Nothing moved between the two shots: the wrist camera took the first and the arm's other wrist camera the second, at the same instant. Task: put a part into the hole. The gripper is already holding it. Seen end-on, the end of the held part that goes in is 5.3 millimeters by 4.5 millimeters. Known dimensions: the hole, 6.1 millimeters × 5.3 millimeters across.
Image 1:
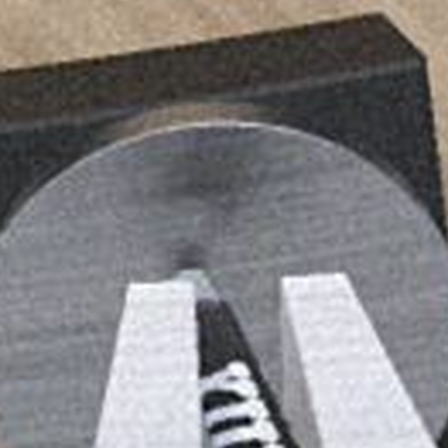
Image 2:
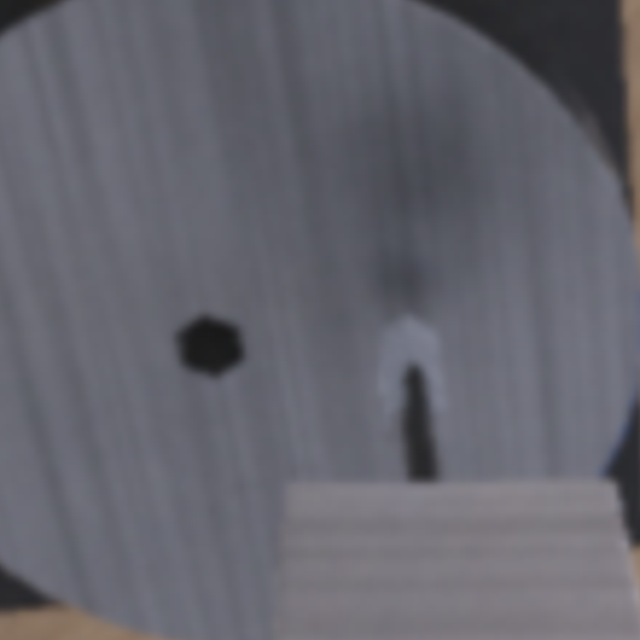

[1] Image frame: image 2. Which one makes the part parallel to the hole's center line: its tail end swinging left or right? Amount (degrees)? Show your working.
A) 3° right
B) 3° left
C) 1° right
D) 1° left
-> Tip at (407, 342)
10 mm back along its center line: (416, 422)
If it were straight, that would be at (409, 409)
The difference has a component of 8.2 px right
At about 13.39 px/mm, that's 8.2 / 13.39 = 0.6 mm
Its tail end leans asin(0.6 / 10) = 3° that way, so its tip points left
Answer: B
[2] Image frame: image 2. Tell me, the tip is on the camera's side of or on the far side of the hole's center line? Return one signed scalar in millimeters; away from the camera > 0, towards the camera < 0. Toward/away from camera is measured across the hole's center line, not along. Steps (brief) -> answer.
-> Image 2: tip at (407, 342), hole at (210, 346)
Image 1: tip at (190, 287), hole at (217, 382)
Let g be the gap along the axis, d the offset away from image 2's camera, and s the offset to the right in image 2
s ≈ 15.9 mm
In image 2 it looks -2.6 mm out along the axis: 0.51 g + 0.86 d - 0.09 s = -2.6
In image 1 it looks -2.3 mm across the axis (right is positive): 0.99 d + 0.13 s = -2.3
Solving: g = 5.1 mm, d = -4.4 mm
Answer: -4.4
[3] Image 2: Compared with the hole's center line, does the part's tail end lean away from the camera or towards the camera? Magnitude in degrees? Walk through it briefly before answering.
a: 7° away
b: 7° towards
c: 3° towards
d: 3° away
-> If it were straight, the part would be seen about 30° from end-on
It's seen about 37° from end-on
Its tail end leans 37 - 30 = 7° away from the camera, so its tip points towards the camera
Answer: a
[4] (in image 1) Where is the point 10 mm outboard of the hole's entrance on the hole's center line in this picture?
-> (221, 419)
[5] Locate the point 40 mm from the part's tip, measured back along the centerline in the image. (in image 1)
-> (249, 430)
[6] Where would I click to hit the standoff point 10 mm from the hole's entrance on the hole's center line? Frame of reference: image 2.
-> (200, 411)
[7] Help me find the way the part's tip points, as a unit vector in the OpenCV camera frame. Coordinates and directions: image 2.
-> [-0.05, -0.65, 0.76]
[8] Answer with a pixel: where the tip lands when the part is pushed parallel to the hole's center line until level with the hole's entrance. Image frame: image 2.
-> (406, 312)
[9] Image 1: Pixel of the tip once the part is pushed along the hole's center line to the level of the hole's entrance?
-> (189, 272)
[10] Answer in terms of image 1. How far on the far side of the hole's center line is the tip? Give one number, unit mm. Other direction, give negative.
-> -16.2
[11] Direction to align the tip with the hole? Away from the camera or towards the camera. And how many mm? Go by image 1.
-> away, 16.2 mm
